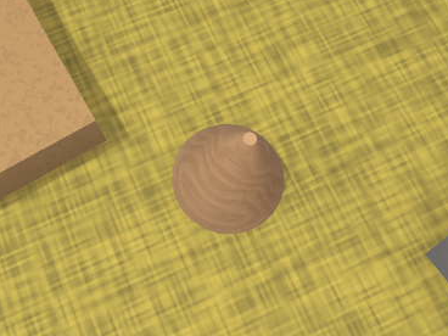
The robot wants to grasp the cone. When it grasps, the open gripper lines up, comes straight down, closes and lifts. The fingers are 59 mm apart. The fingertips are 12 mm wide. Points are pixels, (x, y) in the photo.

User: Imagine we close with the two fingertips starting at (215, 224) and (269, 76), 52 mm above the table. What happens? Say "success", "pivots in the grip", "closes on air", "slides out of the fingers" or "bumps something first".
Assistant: success
